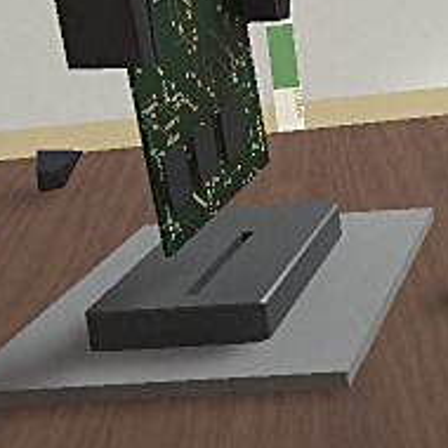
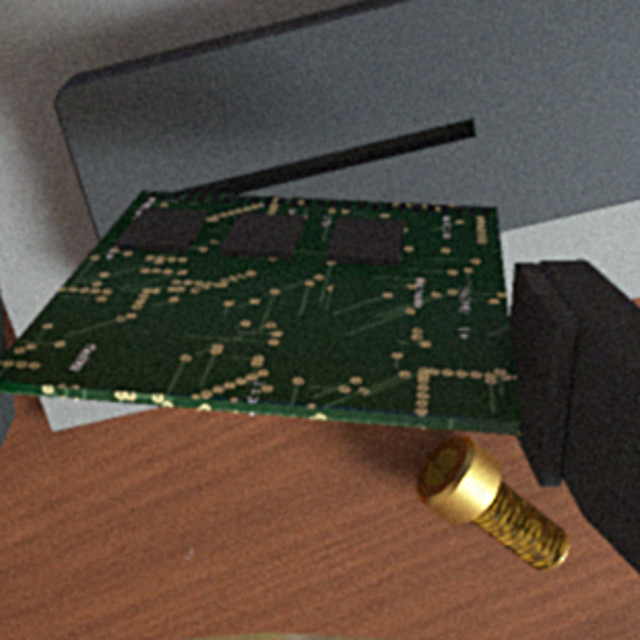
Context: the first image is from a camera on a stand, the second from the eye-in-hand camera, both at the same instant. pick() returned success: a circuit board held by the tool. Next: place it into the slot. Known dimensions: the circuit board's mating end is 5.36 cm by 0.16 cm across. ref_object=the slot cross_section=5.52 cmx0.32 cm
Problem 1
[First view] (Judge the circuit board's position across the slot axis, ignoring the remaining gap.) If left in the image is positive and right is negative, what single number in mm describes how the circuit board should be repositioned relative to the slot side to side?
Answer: +1.5 mm
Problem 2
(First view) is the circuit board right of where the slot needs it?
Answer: yes
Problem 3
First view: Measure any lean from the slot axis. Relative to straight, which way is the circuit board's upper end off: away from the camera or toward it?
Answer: Its upper end is off toward the camera.
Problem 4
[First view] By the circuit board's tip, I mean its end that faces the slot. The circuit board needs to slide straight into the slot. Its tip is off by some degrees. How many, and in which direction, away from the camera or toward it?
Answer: 11 degrees, away from the camera.
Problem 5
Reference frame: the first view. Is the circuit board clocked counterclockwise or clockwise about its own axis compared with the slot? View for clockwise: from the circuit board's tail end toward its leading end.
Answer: Clockwise
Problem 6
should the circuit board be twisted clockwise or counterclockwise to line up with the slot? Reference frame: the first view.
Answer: counterclockwise
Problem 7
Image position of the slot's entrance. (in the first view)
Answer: [221, 261]
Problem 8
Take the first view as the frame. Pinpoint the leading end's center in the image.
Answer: [220, 207]
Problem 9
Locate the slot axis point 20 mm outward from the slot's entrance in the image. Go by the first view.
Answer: [210, 182]
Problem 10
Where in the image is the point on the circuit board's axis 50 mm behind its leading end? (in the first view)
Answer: [184, 13]
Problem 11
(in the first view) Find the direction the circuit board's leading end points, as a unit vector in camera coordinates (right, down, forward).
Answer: [0.06, 0.91, 0.42]
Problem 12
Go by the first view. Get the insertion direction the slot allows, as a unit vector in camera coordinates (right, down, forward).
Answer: [0.07, 0.97, 0.24]
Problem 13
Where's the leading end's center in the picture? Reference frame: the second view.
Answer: [314, 202]
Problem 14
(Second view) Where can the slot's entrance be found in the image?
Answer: [307, 168]
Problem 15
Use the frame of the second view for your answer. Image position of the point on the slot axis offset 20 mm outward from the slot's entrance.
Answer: [315, 205]
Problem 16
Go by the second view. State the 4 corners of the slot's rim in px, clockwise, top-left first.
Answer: [141, 199], [473, 117], [476, 136], [147, 217]
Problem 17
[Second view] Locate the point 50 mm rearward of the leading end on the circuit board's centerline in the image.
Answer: [254, 369]
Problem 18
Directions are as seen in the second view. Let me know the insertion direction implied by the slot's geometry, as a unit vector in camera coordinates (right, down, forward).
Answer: [-0.02, -0.37, 0.93]
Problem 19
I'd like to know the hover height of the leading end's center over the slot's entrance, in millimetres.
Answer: 13.7 mm
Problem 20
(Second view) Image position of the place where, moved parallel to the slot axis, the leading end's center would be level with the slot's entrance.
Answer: [309, 177]
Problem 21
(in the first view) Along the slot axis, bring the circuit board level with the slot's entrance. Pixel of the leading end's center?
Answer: [227, 260]
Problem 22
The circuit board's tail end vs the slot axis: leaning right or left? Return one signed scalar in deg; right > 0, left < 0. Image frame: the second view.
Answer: -11
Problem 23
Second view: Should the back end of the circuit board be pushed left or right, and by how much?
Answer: Right, 11°
